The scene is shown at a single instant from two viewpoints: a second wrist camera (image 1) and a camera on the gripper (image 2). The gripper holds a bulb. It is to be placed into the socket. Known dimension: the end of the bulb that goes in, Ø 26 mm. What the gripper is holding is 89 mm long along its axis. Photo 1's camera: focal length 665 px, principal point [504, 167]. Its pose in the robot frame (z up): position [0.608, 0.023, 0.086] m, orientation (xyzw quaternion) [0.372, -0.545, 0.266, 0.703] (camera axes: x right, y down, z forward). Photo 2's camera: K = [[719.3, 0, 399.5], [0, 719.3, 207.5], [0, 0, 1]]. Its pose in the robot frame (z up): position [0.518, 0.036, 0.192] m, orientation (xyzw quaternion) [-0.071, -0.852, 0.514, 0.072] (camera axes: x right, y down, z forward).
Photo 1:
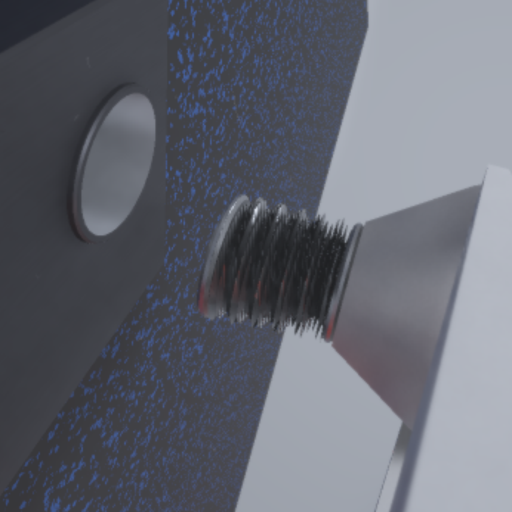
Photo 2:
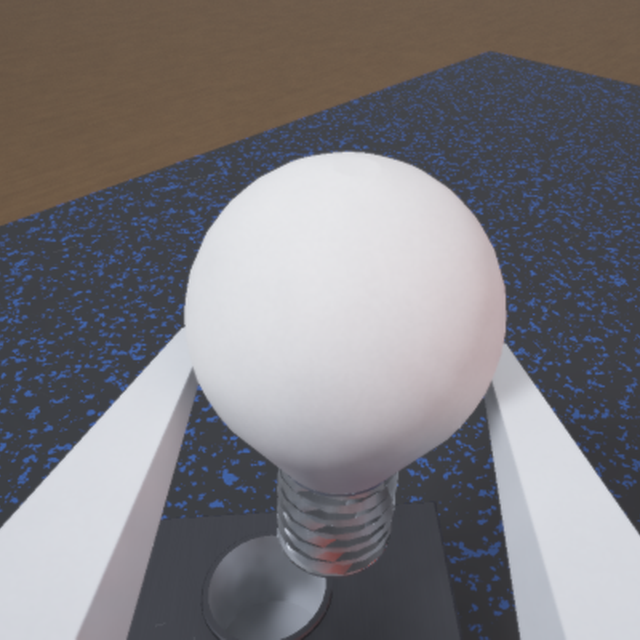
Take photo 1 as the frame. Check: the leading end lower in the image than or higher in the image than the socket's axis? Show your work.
Leading end at [220, 253], socket at [122, 164]
Gap along the axis ≈ 19.2 mm
Pushed straight in, it lands at [120, 232]
Its miss has a component of 67.2 px toward the bottom of the picture
Scale that way ≈ 5.3 px/mm
Offset = 67.2 / 5.3 = 12.7 mm
=> Lower
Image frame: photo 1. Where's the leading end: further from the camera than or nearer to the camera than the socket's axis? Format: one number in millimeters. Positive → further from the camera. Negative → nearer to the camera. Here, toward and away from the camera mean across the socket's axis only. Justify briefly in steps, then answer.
Photo 1: leading end at [220, 253], socket at [122, 164]
Photo 2: leading end at [334, 530], socket at [267, 585]
Let g be the gap along the axis, d the offset away from photo 1's camera, and s the offset downward in photo 1
s ≈ 12.7 mm
In photo 1 it looks 21.0 mm out along the axis: 0.93 g + 0.37 d - 0.02 s = 21.0
In photo 2 it looks 15.4 mm across the axis (right is positive): 0.71 d + 0.7 s = 15.4
Solving: g = 19.2 mm, d = 9.2 mm
=> 9.2
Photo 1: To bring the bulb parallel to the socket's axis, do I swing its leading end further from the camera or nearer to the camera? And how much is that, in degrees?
2° further
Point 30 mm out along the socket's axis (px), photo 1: [284, 200]
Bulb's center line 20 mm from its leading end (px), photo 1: [320, 276]
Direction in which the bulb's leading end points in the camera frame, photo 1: [-0.95, -0.25, -0.16]
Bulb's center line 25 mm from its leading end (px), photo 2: [339, 447]
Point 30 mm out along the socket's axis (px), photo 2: [263, 496]
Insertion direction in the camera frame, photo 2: [-0.05, 0.89, 0.46]
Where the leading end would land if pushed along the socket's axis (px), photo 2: [333, 585]
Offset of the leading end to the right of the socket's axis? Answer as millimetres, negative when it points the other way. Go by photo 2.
15.5
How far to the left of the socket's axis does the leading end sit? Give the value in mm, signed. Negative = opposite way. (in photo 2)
-15.5
